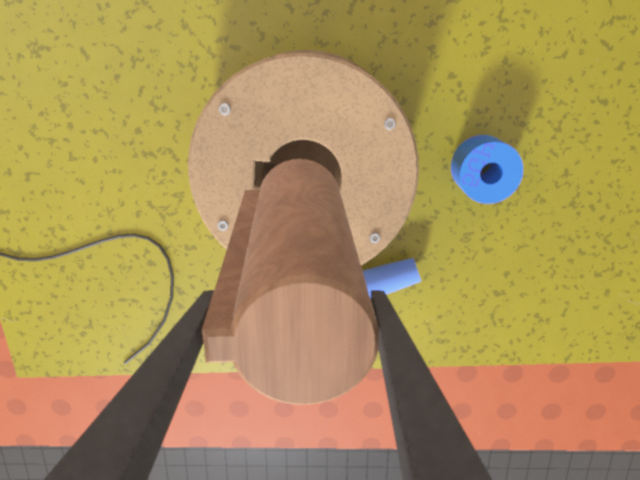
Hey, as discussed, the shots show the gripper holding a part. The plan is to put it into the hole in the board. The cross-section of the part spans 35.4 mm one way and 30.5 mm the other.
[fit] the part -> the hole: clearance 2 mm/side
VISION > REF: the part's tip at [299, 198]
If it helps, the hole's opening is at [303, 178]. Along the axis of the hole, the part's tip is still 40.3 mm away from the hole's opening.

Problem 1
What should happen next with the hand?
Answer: Tilt the part's rear end 3° left, pivoting on its tip. Roll it 5° clockwise, as seen from its rear end. Shift the part 0.0026 m down in the image. Then guide it straight in.

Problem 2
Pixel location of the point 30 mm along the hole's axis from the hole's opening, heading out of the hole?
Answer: [300, 197]

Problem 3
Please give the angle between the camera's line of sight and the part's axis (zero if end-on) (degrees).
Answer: 17

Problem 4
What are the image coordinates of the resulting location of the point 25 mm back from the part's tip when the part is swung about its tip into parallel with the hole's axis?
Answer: [296, 219]

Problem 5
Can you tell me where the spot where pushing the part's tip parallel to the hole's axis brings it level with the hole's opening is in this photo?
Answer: [303, 172]
